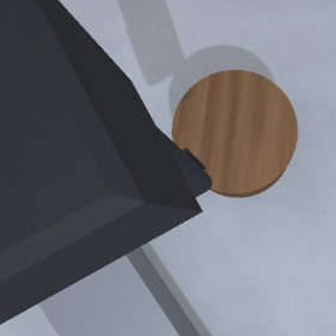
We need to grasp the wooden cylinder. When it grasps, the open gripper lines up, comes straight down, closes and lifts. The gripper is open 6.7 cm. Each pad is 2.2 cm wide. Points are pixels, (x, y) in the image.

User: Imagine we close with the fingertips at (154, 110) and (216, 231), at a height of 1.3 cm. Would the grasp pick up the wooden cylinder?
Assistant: No.
